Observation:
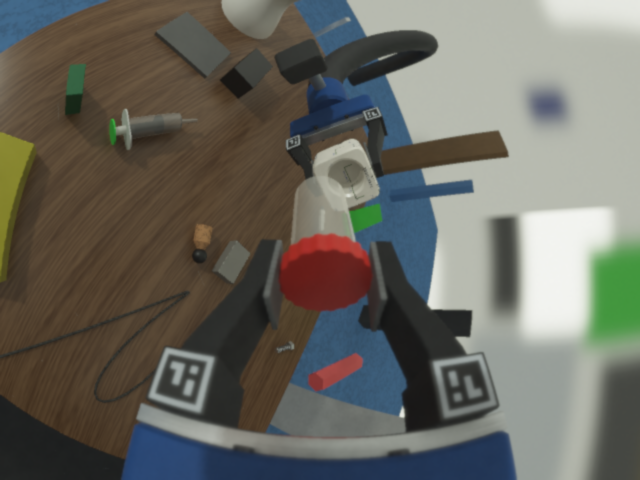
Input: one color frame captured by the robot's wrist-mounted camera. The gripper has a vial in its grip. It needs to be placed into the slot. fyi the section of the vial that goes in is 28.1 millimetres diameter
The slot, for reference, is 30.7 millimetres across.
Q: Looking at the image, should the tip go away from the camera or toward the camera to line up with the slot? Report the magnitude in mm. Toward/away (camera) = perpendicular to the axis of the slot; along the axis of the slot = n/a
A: 12.8 mm away
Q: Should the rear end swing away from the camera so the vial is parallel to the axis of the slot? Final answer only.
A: no
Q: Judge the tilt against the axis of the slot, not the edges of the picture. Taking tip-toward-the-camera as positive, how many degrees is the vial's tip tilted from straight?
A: 7 degrees
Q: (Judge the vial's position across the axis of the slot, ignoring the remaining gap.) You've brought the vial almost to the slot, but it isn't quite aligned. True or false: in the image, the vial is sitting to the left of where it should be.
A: True
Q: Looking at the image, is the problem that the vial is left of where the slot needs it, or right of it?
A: It's left of it.
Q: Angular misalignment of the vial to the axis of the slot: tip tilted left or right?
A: left
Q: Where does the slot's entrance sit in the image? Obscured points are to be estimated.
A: [346, 178]
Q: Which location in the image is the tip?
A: [319, 197]
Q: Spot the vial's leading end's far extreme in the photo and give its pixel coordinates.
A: [321, 215]
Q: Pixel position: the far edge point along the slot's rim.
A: [347, 195]
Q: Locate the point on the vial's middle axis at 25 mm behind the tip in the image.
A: [321, 223]
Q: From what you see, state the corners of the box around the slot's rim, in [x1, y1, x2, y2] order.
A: [327, 160, 364, 195]
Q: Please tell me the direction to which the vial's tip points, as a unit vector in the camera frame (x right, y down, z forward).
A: [-0.04, -0.63, 0.77]
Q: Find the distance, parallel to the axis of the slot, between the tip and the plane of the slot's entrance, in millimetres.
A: Hard to tell at this size: about 52 to 74 mm. A closer look would settle it.
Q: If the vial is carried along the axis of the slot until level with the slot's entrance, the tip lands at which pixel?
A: [322, 165]
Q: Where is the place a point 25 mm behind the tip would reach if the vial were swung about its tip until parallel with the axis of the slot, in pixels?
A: [318, 217]
